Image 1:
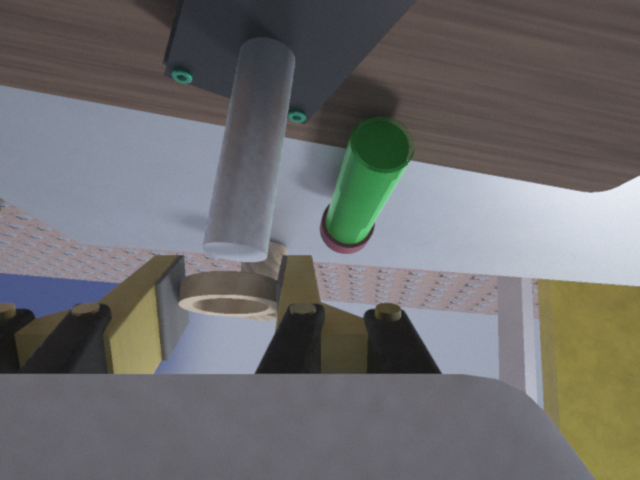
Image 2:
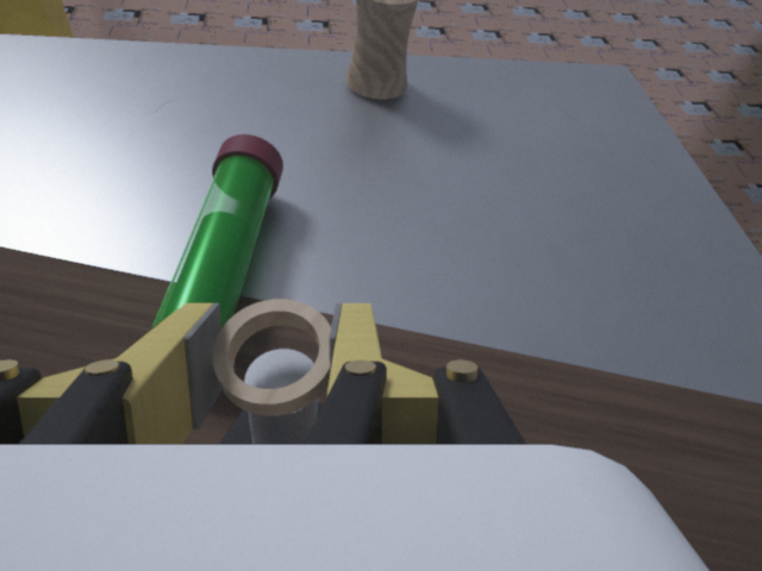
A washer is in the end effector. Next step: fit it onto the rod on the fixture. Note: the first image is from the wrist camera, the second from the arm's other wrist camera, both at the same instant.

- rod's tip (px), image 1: [234, 252]
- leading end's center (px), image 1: [232, 284]
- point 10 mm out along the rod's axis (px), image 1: [228, 290]
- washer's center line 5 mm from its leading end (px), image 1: [231, 303]
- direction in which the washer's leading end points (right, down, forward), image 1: [0.00, -0.93, 0.36]
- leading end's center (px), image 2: [277, 361]
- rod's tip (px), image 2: [282, 380]
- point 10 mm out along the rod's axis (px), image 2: [281, 357]
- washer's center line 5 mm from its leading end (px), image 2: [274, 349]
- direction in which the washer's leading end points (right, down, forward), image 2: [0.00, 0.62, 0.78]
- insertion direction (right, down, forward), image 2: [-0.10, 0.64, 0.76]
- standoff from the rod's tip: 8.5 mm
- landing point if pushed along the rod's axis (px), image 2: [278, 381]
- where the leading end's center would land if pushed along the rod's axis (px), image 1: [237, 252]
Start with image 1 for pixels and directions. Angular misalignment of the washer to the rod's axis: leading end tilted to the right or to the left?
left
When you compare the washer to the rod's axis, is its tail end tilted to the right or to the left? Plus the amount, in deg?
6° right
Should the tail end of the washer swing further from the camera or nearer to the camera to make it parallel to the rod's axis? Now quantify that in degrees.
3° further
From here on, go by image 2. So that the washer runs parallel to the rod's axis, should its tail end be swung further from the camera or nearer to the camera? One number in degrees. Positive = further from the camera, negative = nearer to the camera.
1
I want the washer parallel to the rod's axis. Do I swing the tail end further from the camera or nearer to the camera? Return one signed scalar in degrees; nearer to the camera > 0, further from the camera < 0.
-1
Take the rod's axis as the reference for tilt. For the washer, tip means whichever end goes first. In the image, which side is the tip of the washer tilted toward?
Right
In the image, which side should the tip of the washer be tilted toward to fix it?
Left
